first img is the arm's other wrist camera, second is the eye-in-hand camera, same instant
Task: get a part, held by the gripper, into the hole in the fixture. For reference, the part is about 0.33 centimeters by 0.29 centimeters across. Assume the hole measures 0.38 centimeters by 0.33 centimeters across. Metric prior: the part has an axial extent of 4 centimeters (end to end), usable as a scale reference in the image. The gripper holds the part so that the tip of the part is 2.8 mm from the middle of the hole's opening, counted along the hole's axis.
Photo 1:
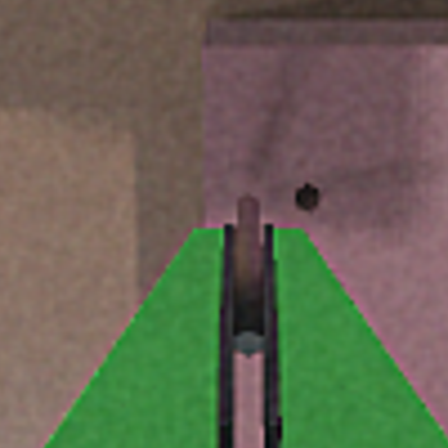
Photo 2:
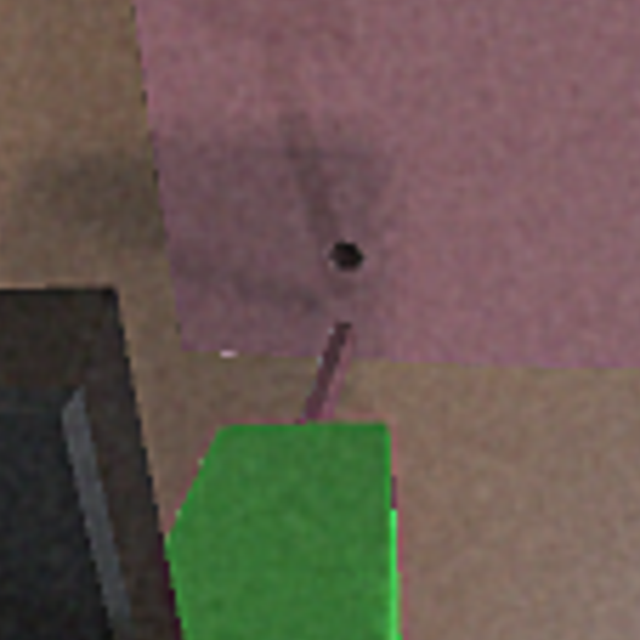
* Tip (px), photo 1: (248, 205)
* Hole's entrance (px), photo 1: (308, 197)
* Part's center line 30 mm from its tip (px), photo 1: (248, 301)
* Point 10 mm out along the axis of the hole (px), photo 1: (312, 224)
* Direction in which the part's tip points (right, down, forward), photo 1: [-0.02, -0.19, 0.98]
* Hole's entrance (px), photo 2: (344, 256)
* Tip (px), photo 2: (346, 331)
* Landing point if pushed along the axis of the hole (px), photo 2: (350, 318)
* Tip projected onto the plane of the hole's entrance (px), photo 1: (248, 198)
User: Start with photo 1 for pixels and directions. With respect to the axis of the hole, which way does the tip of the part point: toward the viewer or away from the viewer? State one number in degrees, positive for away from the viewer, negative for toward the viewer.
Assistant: 0.0
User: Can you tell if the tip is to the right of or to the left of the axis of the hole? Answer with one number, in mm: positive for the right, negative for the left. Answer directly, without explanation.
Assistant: -7.9
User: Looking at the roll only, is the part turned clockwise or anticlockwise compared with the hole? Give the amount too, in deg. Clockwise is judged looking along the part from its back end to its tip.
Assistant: Hard to tell from this view: somewhere between 28.0° clockwise and 16.0° anticlockwise. A closer look or another angle would help.
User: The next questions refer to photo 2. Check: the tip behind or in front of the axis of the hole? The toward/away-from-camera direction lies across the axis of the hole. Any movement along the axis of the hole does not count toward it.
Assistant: Behind
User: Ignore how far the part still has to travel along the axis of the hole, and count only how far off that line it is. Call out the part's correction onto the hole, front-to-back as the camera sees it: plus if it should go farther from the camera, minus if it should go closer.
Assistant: -7.3 mm
